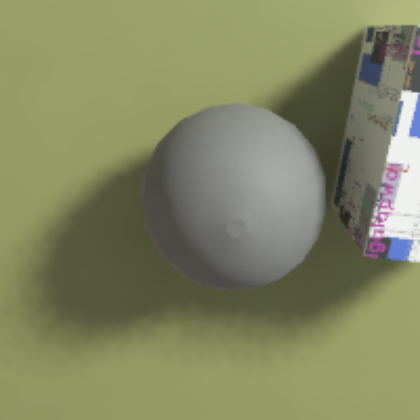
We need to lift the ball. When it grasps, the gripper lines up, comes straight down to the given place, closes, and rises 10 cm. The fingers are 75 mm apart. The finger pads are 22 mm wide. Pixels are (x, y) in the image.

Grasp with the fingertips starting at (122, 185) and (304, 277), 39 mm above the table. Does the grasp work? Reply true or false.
true
